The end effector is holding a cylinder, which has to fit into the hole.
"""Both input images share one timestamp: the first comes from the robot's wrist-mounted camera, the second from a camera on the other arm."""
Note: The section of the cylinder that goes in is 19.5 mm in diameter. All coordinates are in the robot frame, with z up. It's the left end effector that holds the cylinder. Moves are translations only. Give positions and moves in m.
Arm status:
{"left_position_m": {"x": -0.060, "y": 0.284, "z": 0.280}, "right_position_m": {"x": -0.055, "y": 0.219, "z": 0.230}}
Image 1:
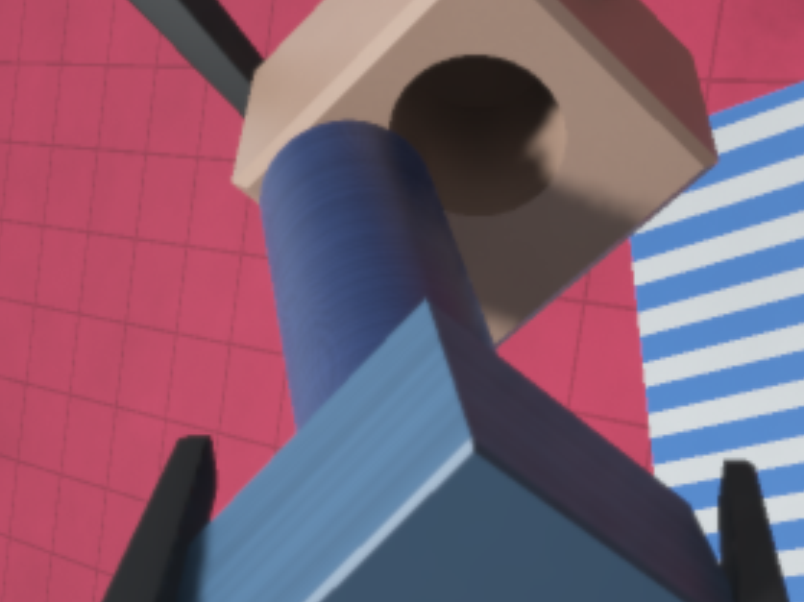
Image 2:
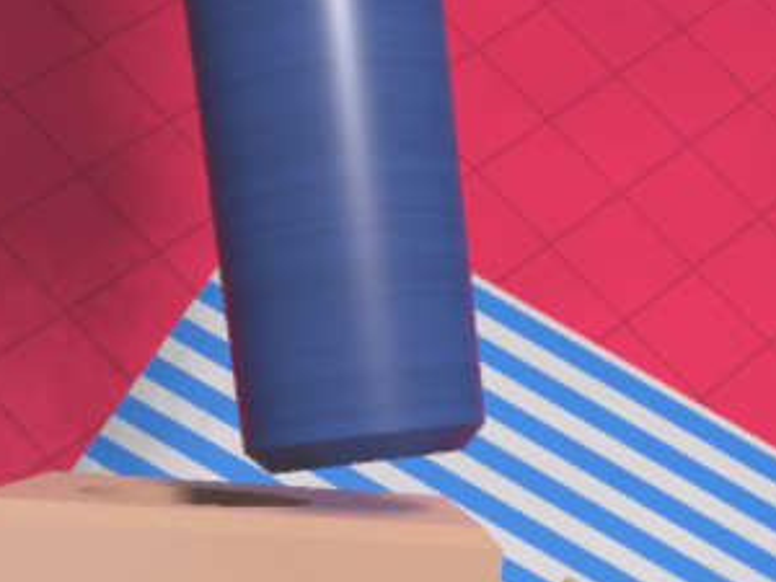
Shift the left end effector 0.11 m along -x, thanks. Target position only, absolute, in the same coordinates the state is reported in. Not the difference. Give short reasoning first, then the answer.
Now at {"x": -0.060, "y": 0.284, "z": 0.280}
Move by {"x": -0.110, "y": 0.000, "z": 0.000}
x: -0.060 - 0.110 = -0.170
y: 0.284 + 0.000 = 0.284
z: 0.280 + 0.000 = 0.280
=> {"x": -0.170, "y": 0.284, "z": 0.280}
